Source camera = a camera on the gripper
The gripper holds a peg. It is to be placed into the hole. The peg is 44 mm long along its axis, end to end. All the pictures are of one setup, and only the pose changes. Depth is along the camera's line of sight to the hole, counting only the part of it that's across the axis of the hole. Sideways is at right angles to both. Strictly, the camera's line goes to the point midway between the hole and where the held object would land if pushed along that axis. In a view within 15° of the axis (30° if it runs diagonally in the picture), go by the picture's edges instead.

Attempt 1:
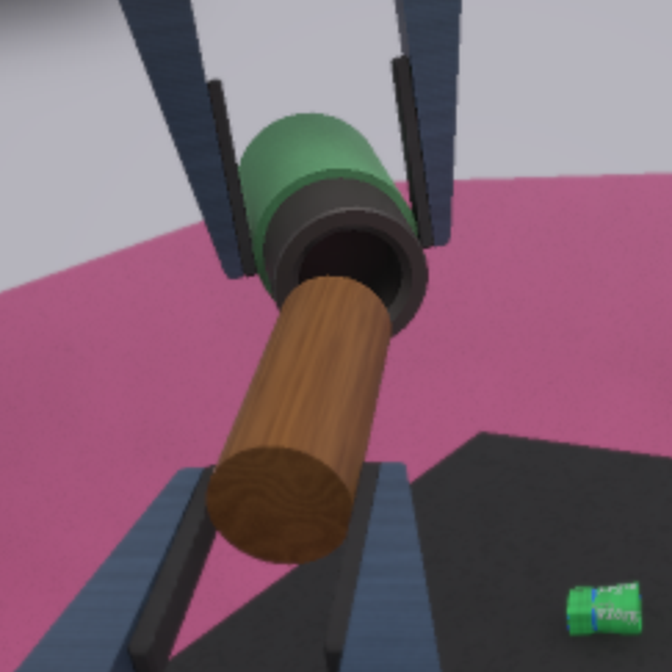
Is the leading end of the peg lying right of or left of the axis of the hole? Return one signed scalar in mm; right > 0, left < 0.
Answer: -5
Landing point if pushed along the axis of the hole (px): (320, 288)

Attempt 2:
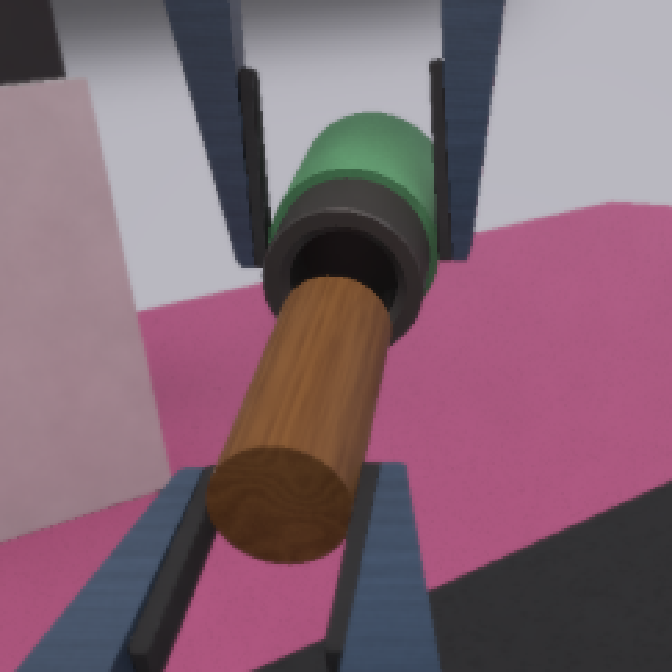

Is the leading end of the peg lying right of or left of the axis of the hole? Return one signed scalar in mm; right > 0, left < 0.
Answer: 1
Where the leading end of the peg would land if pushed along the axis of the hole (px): (344, 299)

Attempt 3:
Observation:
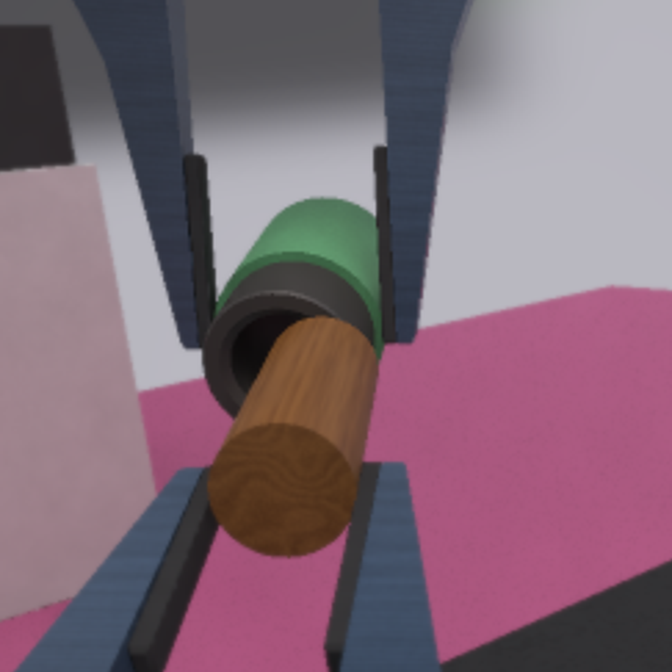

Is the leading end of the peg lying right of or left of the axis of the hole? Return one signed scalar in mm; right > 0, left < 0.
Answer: 6
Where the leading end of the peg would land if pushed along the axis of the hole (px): (325, 364)

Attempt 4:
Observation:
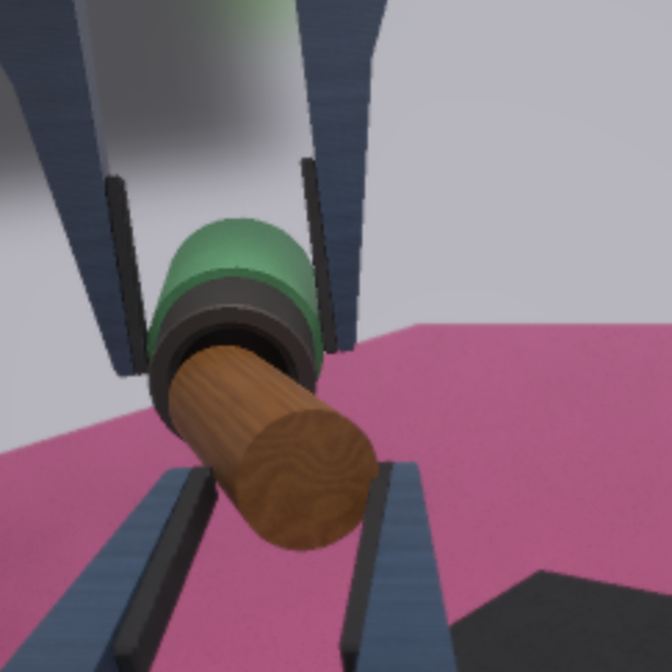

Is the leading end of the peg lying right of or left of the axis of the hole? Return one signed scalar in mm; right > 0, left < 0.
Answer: -1
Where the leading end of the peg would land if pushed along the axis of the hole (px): (225, 393)

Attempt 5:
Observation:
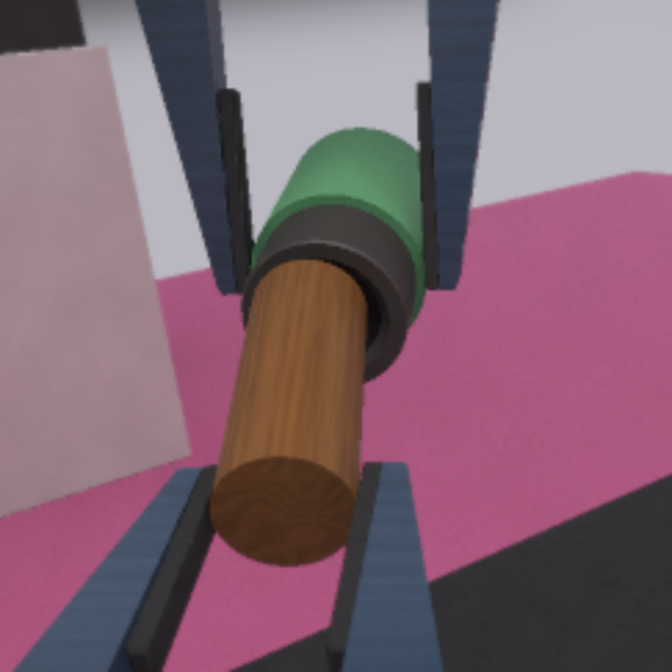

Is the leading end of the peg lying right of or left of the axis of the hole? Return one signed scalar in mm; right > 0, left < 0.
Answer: -2
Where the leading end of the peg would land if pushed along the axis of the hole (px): (312, 303)

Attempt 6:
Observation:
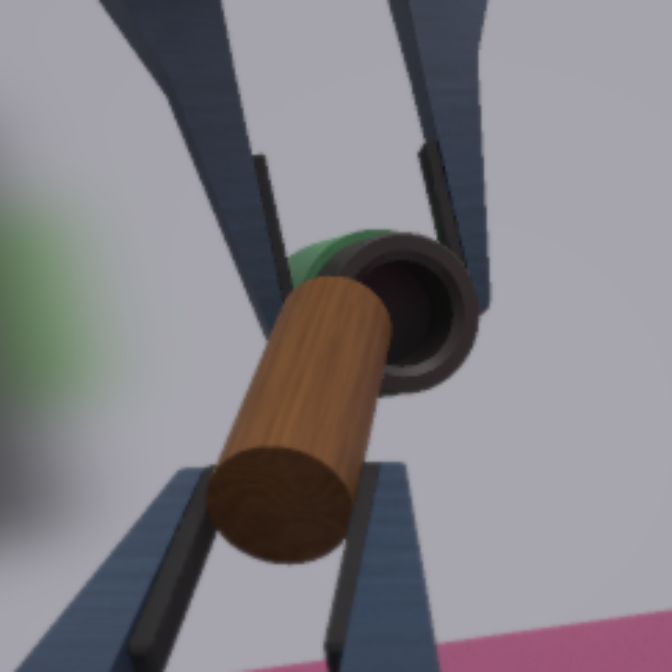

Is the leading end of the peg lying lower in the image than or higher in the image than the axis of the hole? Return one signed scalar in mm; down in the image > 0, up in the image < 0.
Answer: 2
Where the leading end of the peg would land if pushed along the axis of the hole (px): (327, 327)

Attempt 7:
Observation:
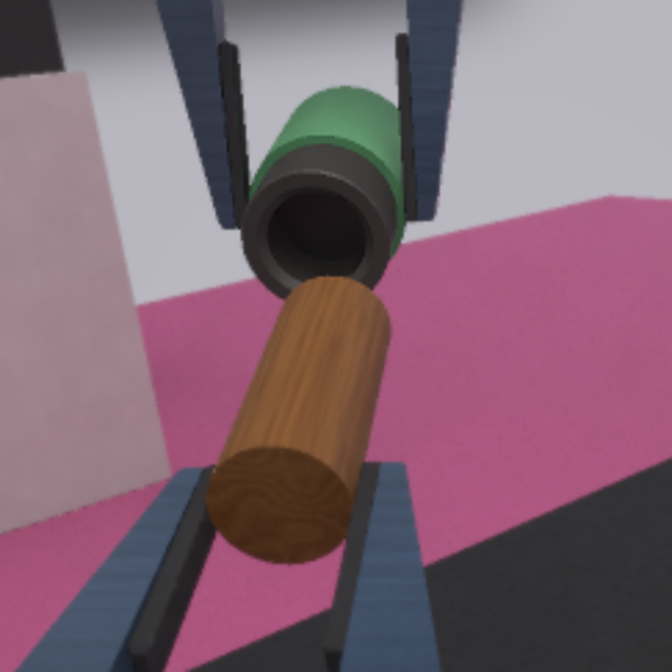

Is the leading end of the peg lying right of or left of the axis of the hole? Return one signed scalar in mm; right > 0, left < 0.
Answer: 7
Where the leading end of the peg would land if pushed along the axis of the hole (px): (357, 257)

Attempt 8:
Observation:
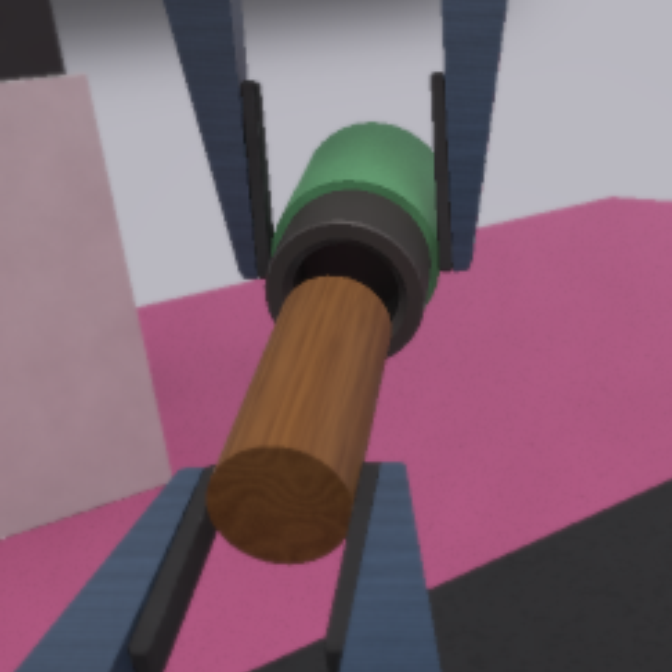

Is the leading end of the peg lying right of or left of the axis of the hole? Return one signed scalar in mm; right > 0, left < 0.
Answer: 0
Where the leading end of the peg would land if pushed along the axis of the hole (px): (344, 297)
